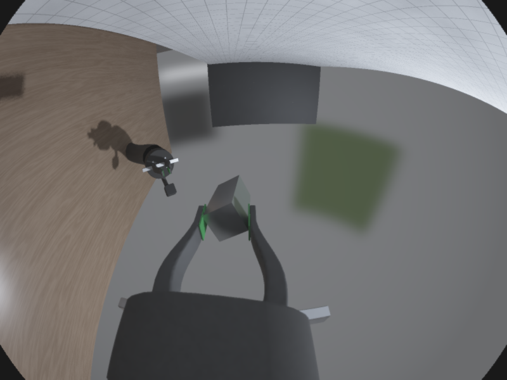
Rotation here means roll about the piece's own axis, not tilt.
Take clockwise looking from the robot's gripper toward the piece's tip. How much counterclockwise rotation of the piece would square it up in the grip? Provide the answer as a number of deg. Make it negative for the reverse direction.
-26
